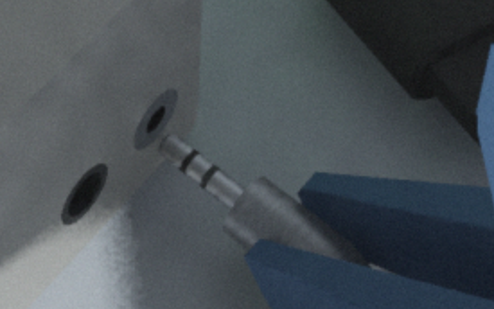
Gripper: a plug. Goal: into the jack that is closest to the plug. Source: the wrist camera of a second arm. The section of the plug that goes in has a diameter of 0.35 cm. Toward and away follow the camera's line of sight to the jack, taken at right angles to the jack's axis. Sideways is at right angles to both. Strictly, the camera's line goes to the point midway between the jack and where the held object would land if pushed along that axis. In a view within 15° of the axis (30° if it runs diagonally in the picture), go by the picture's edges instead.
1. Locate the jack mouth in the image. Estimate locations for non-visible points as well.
[155, 119]
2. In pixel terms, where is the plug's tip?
[164, 141]
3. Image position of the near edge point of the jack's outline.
[151, 116]
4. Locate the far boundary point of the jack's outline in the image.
[160, 122]
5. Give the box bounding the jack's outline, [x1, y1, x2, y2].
[146, 105, 165, 132]
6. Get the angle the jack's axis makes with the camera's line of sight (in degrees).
70°
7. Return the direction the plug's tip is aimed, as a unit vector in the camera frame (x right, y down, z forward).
[-0.73, -0.50, 0.46]
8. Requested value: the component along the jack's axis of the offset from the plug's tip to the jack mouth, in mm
1 mm
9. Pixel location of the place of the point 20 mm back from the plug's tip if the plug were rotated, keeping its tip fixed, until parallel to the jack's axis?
[285, 224]
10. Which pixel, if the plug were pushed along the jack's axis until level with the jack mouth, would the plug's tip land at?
[156, 135]
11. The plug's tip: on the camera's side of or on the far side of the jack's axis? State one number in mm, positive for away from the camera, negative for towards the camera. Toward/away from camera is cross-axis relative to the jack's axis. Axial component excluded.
+4
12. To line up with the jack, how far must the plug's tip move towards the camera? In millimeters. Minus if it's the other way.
+4
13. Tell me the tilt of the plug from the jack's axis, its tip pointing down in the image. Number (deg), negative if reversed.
-4
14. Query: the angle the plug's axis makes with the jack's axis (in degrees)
4°
